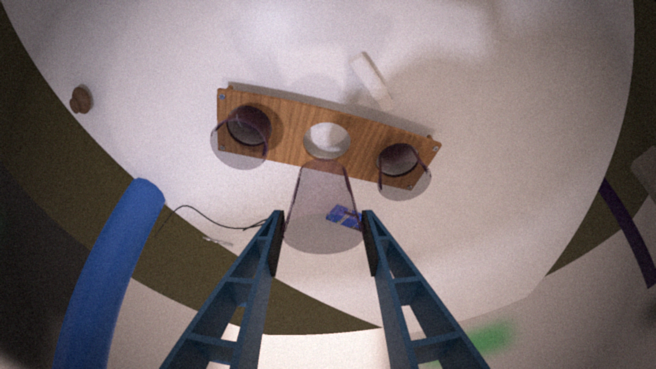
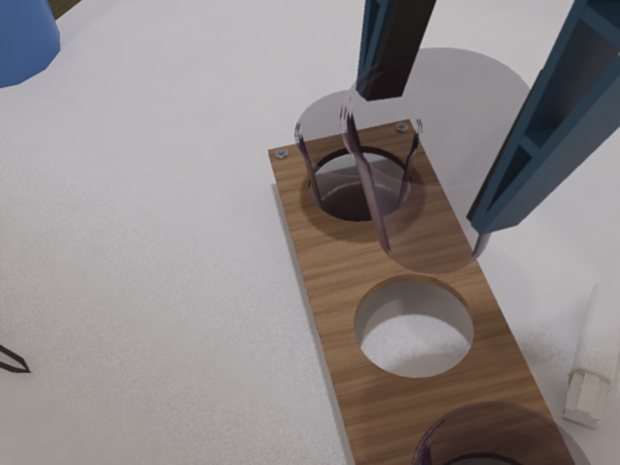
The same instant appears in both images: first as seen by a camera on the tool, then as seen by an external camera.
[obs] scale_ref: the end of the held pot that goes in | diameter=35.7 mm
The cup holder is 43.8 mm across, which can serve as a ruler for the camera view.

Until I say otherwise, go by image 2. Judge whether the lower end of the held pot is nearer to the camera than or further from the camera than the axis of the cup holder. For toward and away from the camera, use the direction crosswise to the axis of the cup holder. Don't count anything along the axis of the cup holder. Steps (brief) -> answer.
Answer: Image 2: leading end at (432, 225), cup holder at (413, 323)
Image 1: leading end at (322, 176), cup holder at (326, 143)
Let g be the gap along the axis, d the offset away from image 2's camera, and s the offset to the right in image 2
s ≈ 3.7 mm
In image 2 it looks 30.7 mm out along the axis: 0.52 g + 0.85 d - 0.01 s = 30.7
In image 1 it looks 23.9 mm out along the axis: 0.57 g - 0.48 d - 0.67 s = 23.9
Solving: g = 50.6 mm, d = 5.2 mm
Answer: Further

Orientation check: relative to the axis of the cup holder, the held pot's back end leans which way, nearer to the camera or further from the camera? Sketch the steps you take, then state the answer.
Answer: If it were straight, the held pot would be seen about 39° from end-on
It's seen about 36° from end-on
Its back end leans 39 - 36 = 3° nearer to the camera, so its leading end points further from the camera
Answer: Nearer

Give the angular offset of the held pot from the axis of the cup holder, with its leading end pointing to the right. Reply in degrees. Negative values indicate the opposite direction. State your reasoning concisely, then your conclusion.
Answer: Leading end at (432, 225)
50 mm back along its center line: (437, 113)
If it were straight, that would be at (443, 105)
The difference has a component of 5.6 px to the left
At about 3.91 px/mm, that's 5.6 / 3.91 = 1.4 mm
Its back end leans asin(1.4 / 50) = 2° that way, so its leading end points to the right
Answer: 2

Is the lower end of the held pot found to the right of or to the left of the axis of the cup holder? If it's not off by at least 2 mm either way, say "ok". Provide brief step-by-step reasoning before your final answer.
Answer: Leading end at (432, 225), cup holder at (413, 323)
Gap along the axis ≈ 50.5 mm
Pushed straight in, it lands at (424, 312)
Its miss has a component of 10.3 px to the right
Scale that way ≈ 2.76 px/mm
Offset = 10.3 / 2.76 = 3.7 mm
Answer: Right
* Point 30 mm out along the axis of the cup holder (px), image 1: (326, 164)
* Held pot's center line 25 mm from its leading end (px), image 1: (322, 203)
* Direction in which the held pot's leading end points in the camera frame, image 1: [-0.01, -0.75, 0.66]
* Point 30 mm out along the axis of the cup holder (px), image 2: (417, 275)
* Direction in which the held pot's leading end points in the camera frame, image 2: [0.11, 0.58, 0.81]
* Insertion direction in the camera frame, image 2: [0.07, 0.63, 0.78]
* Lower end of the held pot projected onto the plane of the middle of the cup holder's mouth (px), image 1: (324, 137)

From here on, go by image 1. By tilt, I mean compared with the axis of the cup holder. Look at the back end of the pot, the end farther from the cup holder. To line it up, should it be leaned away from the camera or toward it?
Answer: Toward it

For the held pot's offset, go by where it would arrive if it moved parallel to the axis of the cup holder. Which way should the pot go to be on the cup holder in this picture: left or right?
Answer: right
